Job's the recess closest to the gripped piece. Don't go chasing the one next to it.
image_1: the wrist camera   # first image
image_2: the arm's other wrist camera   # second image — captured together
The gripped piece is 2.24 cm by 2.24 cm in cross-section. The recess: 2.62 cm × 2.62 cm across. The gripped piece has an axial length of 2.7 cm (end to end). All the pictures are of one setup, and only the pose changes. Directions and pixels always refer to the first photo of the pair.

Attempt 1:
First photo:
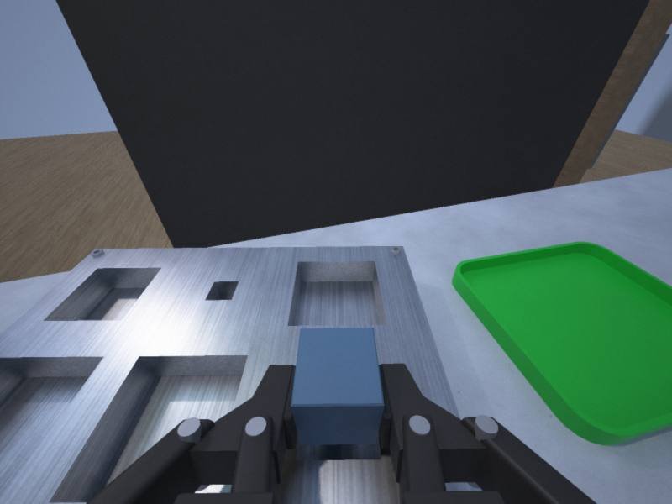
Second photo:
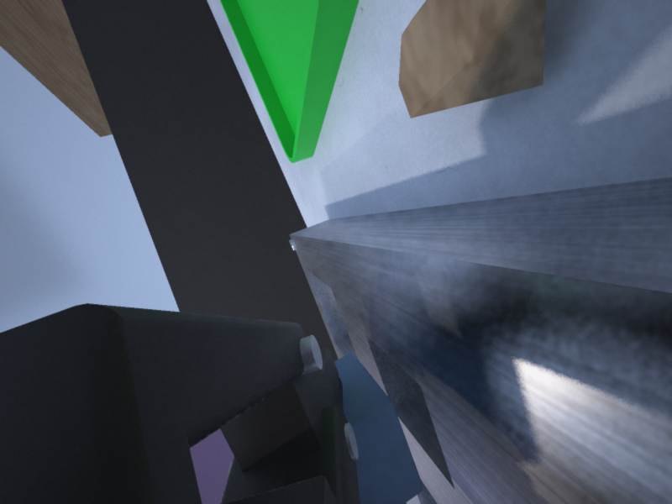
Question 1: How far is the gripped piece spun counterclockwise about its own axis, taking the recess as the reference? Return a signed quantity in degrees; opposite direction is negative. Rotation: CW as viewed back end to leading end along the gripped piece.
0
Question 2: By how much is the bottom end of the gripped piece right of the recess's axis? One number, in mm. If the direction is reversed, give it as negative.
0
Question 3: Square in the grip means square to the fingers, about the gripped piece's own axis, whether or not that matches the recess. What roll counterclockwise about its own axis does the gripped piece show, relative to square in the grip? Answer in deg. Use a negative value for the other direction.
0
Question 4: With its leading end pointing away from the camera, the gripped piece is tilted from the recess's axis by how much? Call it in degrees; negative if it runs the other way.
0
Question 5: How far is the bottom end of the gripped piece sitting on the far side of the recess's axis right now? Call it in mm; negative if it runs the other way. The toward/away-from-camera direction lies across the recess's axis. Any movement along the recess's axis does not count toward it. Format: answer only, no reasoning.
0
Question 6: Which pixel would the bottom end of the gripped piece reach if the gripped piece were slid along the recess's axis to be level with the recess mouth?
(337, 412)
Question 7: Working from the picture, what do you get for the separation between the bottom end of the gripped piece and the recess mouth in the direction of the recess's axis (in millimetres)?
5 mm

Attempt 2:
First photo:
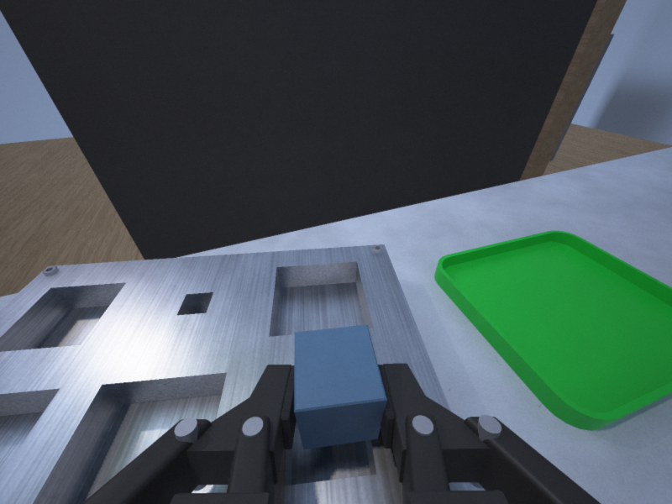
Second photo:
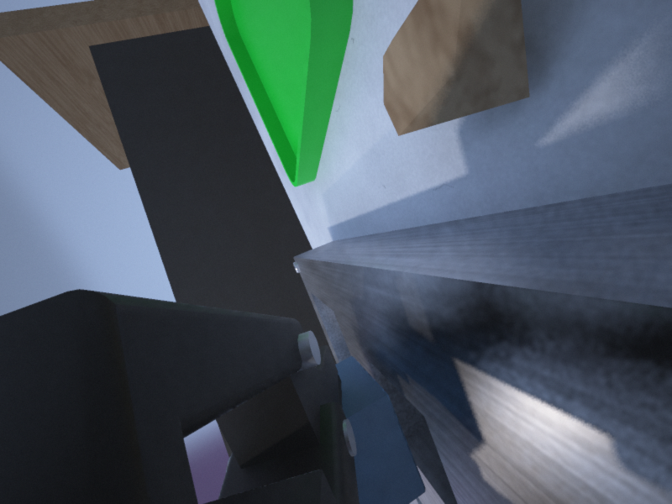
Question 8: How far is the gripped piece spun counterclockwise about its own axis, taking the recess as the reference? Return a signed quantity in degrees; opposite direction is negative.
1
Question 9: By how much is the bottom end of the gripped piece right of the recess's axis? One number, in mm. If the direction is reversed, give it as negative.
3
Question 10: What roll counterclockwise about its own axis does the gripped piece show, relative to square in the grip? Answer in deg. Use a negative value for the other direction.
7
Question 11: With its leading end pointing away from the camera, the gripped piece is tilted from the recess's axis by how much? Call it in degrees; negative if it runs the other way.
0
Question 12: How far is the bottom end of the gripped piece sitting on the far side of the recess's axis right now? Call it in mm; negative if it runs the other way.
6
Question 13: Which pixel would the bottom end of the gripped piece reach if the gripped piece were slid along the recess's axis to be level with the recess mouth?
(336, 408)
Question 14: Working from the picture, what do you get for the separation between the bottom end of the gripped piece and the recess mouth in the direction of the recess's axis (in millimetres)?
3 mm

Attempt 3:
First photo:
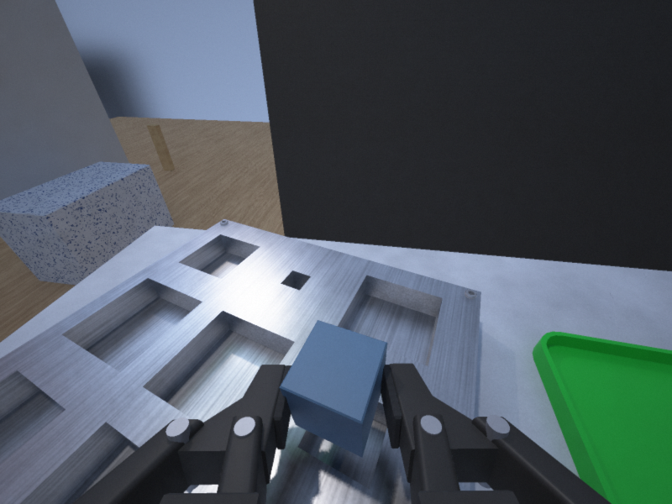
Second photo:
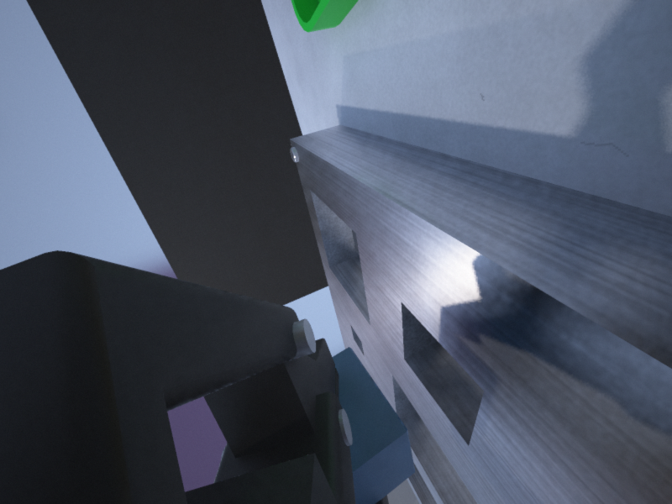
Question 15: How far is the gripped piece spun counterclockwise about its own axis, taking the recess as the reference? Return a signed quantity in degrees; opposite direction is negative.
2
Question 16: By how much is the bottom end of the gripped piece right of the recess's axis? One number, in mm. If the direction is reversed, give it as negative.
-3
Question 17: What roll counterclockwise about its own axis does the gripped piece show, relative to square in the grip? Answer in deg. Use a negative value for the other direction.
-24
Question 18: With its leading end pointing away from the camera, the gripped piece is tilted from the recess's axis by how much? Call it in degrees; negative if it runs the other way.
3
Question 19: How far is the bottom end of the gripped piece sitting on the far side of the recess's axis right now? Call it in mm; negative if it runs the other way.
1
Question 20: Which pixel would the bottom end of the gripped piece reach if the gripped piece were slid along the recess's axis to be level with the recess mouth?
(340, 423)
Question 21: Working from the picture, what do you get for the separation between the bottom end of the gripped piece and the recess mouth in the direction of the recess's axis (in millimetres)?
15 mm

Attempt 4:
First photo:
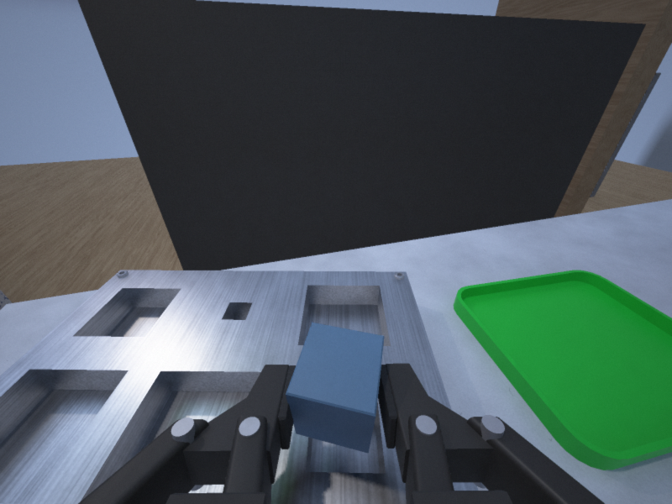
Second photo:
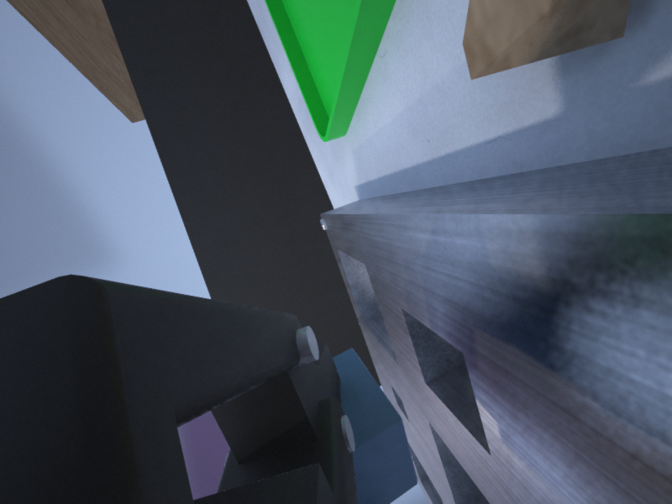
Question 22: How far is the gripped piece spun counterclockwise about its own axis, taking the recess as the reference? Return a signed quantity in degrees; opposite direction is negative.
-12
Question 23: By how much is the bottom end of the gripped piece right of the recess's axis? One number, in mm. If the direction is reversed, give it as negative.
-2
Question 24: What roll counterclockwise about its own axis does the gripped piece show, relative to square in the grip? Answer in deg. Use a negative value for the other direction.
-13
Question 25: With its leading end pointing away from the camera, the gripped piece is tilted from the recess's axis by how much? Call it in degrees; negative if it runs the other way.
5
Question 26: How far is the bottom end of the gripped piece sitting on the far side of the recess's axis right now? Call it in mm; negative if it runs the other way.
0
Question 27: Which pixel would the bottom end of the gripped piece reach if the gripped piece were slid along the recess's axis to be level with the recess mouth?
(339, 429)
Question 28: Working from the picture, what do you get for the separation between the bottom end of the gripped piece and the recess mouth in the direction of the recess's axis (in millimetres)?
17 mm

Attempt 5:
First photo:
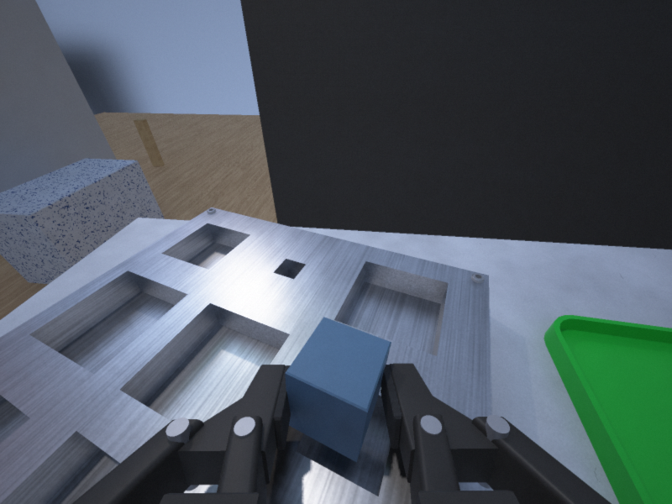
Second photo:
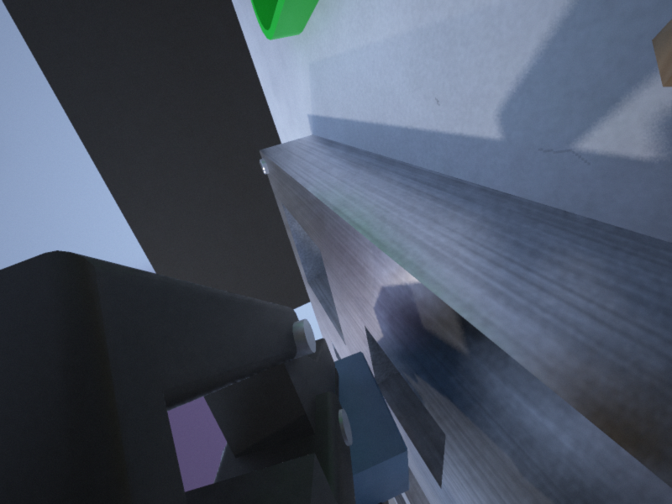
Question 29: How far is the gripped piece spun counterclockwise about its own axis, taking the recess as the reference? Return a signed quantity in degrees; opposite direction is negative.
-1
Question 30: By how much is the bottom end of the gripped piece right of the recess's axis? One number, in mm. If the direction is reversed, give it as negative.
-5
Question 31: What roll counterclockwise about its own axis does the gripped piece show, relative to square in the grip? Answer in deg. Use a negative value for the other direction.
-24
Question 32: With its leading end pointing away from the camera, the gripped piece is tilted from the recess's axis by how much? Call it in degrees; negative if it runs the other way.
-6
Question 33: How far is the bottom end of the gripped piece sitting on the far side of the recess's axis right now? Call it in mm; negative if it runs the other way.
4
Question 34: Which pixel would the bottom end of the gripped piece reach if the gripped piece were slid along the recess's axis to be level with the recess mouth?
(336, 413)
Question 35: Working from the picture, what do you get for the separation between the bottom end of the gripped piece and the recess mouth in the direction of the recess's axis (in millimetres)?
4 mm

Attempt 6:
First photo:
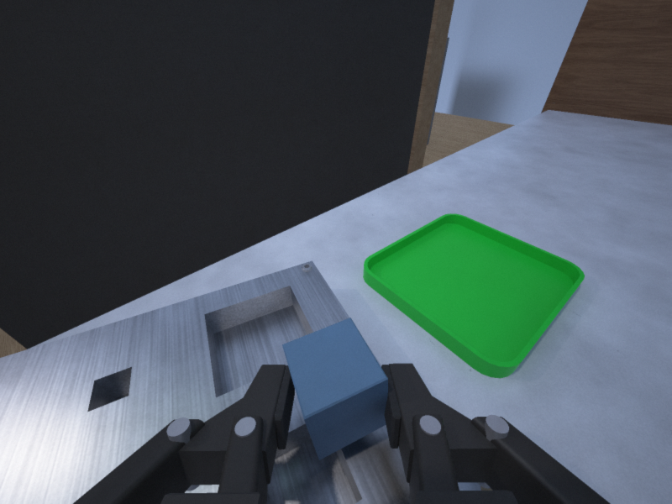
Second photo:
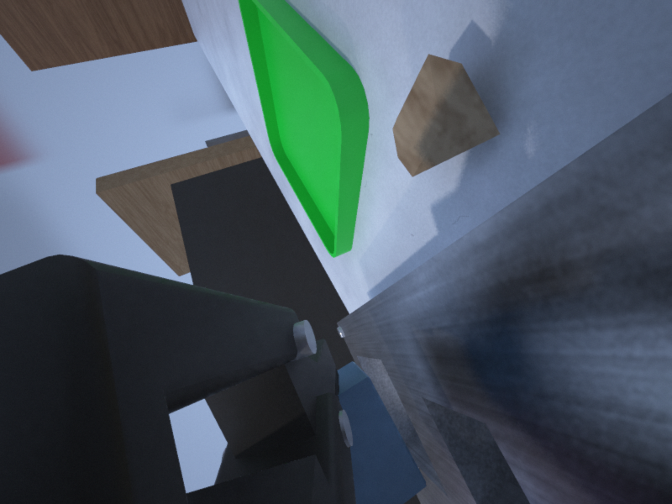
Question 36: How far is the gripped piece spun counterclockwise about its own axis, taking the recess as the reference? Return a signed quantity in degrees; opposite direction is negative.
-3
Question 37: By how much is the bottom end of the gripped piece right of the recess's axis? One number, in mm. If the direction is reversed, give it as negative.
13
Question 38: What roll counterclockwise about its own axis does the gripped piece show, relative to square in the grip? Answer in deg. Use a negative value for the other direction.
22
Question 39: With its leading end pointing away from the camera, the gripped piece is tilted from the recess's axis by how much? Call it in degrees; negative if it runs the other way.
-3
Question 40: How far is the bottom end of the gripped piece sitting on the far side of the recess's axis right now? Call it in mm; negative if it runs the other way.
13
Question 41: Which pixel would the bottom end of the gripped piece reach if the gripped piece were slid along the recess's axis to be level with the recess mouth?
(339, 420)
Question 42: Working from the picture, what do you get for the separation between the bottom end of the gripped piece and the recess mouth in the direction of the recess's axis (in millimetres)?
12 mm
